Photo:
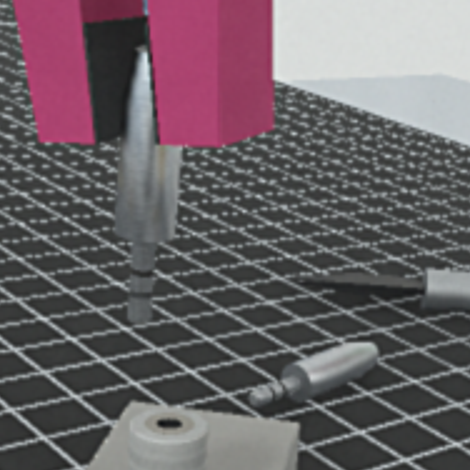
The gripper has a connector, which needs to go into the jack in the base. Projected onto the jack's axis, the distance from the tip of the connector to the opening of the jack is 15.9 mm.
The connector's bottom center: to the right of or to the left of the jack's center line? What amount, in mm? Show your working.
Bottom at (138, 320), jack at (169, 423)
Gap along the axis ≈ 15.9 mm
Pushed straight in, it lands at (135, 415)
Its miss has a component of 34.0 px to the left
Scale that way ≈ 6.52 px/mm
Offset = 34.0 / 6.52 = 5.2 mm
Answer: left, 5.2 mm
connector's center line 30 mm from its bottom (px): (152, 125)
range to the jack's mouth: 19.5 cm
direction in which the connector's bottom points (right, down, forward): [-0.14, 0.91, 0.39]
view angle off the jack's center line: 64°
